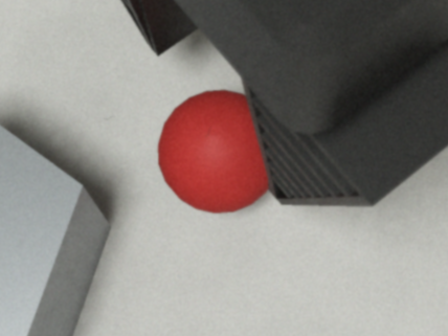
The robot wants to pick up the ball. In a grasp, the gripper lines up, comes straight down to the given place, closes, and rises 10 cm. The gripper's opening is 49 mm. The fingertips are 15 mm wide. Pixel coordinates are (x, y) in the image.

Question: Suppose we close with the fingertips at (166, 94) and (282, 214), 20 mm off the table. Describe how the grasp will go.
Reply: It's held firmly, and lifts cleanly.
